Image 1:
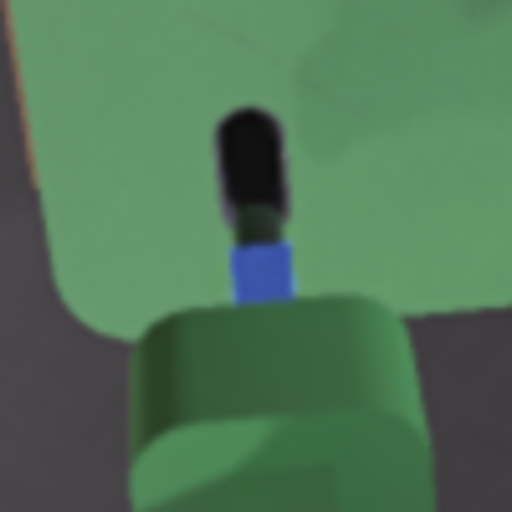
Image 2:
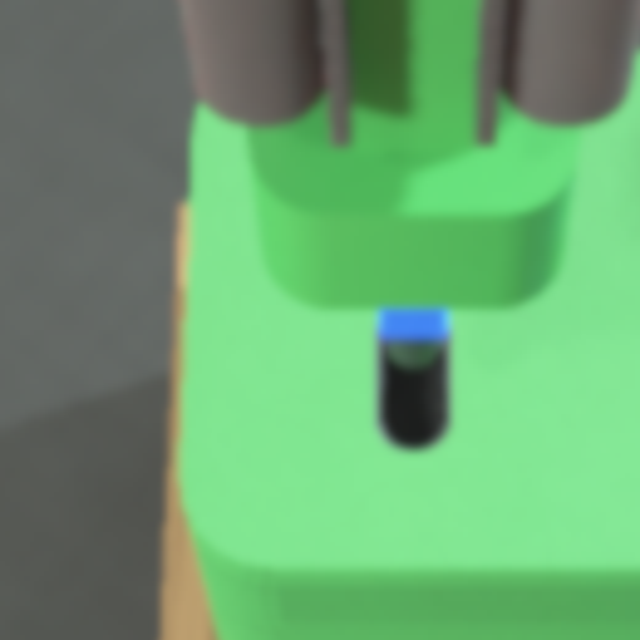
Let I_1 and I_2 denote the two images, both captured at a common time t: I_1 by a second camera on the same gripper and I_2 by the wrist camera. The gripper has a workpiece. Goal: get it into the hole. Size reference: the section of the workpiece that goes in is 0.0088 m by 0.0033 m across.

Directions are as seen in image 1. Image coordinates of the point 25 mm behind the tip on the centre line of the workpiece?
[282, 480]

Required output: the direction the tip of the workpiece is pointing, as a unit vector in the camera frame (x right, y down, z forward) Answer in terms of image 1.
[-0.05, -0.59, 0.81]

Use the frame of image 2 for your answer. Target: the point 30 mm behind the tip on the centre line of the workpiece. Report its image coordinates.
[413, 61]

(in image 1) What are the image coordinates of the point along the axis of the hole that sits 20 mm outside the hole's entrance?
[267, 324]

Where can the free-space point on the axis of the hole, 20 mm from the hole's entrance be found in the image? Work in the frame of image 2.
[413, 246]

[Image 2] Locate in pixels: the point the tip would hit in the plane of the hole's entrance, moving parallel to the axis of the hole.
[413, 377]

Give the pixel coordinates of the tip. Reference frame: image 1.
[260, 257]

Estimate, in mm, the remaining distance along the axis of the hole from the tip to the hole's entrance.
11.7 mm

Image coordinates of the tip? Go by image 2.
[413, 304]

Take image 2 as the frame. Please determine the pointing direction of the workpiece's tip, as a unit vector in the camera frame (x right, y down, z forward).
[0.00, 0.39, 0.92]

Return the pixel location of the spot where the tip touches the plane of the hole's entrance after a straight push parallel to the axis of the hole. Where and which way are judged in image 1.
[252, 173]

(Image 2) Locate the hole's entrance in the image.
[413, 377]

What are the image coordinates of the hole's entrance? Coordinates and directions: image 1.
[252, 173]

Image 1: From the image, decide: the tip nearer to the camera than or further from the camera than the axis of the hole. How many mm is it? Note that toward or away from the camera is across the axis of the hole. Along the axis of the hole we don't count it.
0.0 mm
